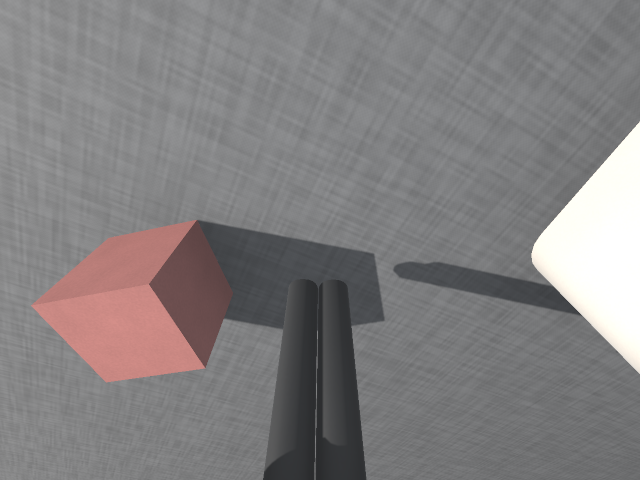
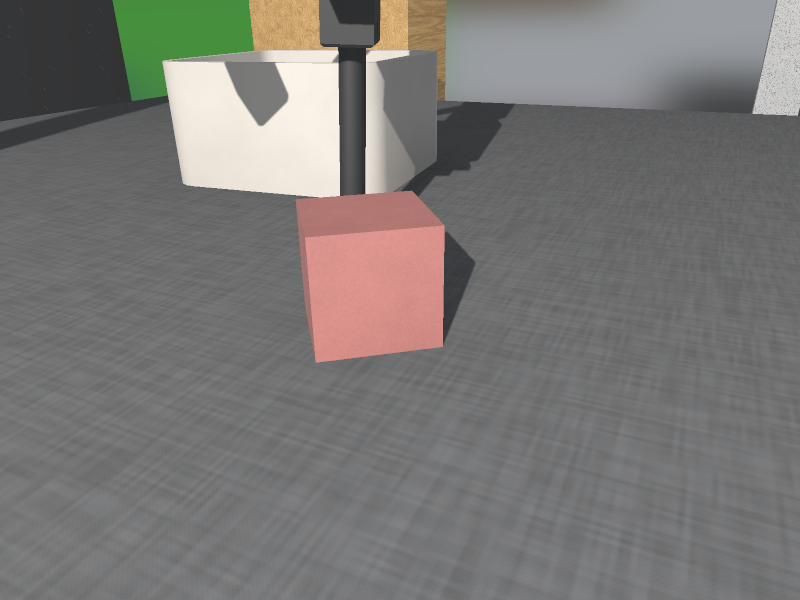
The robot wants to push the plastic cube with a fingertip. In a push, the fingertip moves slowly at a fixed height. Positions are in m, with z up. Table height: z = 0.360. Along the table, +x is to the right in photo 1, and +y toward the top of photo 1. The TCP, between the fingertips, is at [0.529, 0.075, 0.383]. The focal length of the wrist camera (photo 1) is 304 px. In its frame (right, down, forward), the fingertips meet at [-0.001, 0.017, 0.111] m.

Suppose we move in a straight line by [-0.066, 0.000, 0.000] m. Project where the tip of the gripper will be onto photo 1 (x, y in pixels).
[137, 285]

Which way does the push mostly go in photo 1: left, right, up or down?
left

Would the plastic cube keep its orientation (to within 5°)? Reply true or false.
false

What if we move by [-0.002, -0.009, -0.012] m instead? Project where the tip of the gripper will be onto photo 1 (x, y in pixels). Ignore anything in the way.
[315, 285]

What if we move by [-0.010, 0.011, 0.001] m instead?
[288, 263]

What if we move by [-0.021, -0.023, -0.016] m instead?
[271, 301]

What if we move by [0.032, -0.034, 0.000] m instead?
[393, 348]
